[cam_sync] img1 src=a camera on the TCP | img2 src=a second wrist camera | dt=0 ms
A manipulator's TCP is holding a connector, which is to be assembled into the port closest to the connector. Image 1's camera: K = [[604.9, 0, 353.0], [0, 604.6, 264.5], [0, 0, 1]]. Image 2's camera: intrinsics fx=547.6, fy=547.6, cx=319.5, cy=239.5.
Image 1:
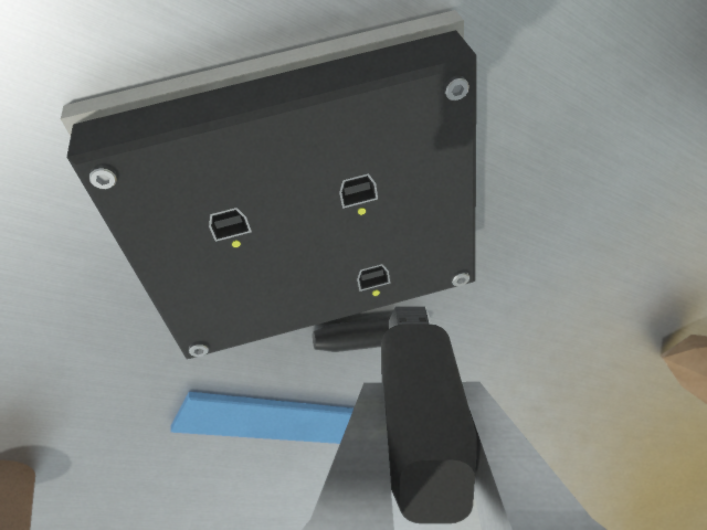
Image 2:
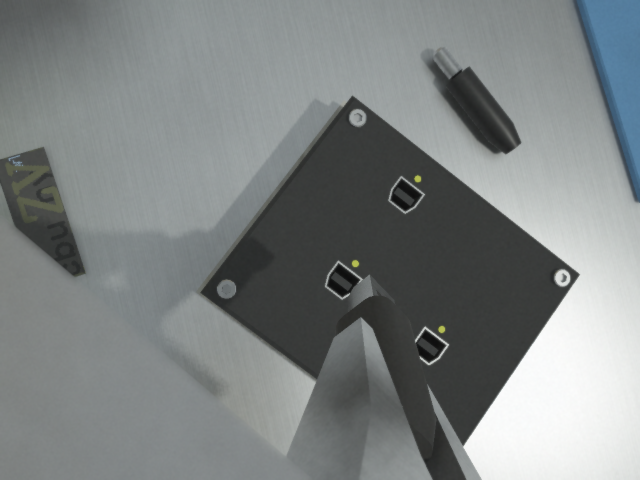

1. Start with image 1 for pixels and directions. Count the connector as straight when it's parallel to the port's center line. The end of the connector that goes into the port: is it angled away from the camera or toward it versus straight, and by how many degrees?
Away from the camera, 26°
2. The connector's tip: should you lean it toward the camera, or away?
toward
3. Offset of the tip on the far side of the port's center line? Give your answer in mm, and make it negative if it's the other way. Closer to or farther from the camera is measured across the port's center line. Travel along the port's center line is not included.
-2.7
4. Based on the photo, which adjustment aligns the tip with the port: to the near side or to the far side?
far side
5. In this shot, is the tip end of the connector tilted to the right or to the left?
It's tilted to the right.
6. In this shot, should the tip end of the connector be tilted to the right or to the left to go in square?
It should be tilted to the left.
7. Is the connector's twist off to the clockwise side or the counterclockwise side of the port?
clockwise
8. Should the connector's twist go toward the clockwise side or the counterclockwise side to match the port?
counterclockwise
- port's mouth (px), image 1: (358, 190)
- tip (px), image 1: (409, 323)
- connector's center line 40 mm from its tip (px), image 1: (432, 467)
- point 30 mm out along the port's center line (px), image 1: (390, 275)
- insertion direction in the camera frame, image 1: [-0.22, -0.68, 0.69]
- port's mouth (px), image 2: (342, 281)
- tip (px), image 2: (368, 297)
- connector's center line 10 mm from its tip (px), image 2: (372, 321)
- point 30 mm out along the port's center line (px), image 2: (361, 284)
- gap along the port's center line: 45.5 mm
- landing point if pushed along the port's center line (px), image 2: (336, 289)
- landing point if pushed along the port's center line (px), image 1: (356, 182)
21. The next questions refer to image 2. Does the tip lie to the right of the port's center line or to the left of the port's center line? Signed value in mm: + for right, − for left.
-1.5
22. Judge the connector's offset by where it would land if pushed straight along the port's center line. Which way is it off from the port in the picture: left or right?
Left
